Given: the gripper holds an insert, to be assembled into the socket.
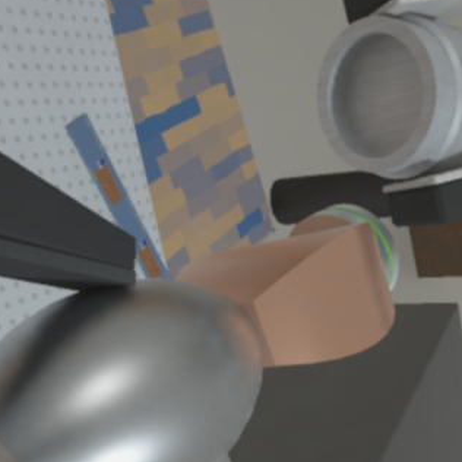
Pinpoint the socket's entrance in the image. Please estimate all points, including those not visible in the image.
(373, 96)

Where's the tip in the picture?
(353, 255)

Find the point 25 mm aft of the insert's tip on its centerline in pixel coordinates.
(286, 297)

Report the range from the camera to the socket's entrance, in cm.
14.4 cm

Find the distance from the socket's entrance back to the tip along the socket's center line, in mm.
5

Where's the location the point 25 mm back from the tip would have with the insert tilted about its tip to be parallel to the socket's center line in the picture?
(268, 273)

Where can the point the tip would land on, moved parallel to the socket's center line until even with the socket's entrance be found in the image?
(368, 252)

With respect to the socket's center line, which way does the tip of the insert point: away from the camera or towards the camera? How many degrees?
8 deg away

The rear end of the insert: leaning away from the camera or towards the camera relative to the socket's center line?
Towards

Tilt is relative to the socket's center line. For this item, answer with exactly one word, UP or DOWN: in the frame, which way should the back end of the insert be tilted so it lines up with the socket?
UP

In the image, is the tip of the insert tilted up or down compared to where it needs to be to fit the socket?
up

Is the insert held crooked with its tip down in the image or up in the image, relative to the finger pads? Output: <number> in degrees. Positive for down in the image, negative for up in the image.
-29

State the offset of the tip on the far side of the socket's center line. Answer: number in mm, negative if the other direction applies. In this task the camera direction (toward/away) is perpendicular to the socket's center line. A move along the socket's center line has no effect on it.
+4
